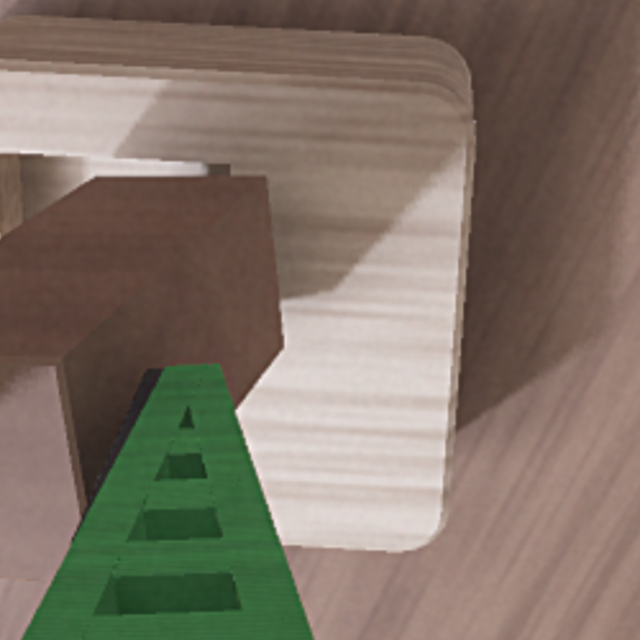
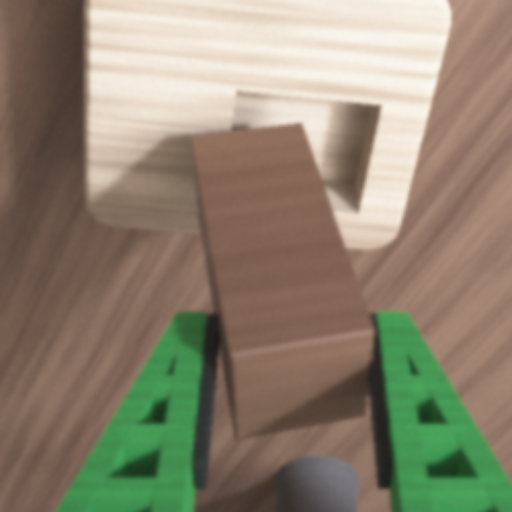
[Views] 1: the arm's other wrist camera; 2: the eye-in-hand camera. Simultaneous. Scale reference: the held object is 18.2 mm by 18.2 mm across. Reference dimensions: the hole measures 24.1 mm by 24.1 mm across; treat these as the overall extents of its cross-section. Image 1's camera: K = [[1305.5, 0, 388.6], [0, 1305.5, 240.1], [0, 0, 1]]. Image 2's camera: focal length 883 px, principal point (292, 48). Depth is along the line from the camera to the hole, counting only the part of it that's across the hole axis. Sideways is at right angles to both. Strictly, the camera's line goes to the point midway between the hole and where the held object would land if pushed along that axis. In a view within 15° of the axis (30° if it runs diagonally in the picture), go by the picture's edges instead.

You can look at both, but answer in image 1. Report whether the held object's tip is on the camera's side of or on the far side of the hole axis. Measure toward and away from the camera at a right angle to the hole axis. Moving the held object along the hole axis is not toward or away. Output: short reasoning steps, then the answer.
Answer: Image 1: tip at (192, 260), hole at (115, 268)
Image 2: tip at (248, 169), hole at (300, 154)
Let g be the gap along the axis, d the offset away from image 1's camera, and s the offset to the right in image 1
s ≈ 6.6 mm
In image 1 it looks -4.6 mm out along the axis: 0.45 g + 0.89 d - 0.05 s = -4.6
In image 2 it looks 2.4 mm out along the axis: 0.62 g - 0.65 d - 0.44 s = 2.4
Solving: g = 2.3 mm, d = -6.0 mm
Final answer: camera's side

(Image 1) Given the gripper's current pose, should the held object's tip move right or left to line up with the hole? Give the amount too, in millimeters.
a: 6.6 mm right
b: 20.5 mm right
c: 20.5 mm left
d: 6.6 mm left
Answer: d

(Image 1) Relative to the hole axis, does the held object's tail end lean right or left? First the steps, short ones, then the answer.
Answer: Tip at (192, 260)
30 mm back along its center line: (51, 390)
If it were straight, that would be at (126, 403)
The difference has a component of 72.1 px left
At about 12.56 px/mm, that's 72.1 / 12.56 = 5.7 mm
Its tail end leans asin(5.7 / 30) = 11° that way, so its tip points right
Final answer: left

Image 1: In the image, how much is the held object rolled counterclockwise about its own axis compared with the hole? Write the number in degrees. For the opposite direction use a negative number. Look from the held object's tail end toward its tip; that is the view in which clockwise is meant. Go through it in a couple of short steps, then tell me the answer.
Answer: Across its tip, its midline runs from (182, 178) to (202, 338)
Matched to the hole, that would run from (191, 179) to (193, 337)
So it's rolled about 7° counterclockwise
Final answer: 7
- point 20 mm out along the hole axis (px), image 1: (63, 354)
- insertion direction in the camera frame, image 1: [0.04, -0.37, 0.93]
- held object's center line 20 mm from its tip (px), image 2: (270, 256)
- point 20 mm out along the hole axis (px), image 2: (301, 237)
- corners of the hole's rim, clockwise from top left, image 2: (235, 89), (382, 104), (359, 214), (223, 201)
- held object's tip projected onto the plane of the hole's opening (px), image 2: (249, 160)
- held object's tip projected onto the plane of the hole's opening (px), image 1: (196, 251)

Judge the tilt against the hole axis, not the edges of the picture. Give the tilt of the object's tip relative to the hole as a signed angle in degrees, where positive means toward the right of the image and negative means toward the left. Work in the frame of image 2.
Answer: -12°

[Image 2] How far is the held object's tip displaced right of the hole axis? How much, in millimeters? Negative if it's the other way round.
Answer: -8.7

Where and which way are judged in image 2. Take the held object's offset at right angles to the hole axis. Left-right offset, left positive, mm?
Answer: 8.7 mm

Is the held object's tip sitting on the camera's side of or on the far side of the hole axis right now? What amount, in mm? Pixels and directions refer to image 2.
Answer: 1.6 mm to the far side

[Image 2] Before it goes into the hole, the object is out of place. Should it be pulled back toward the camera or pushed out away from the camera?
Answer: Pulled back
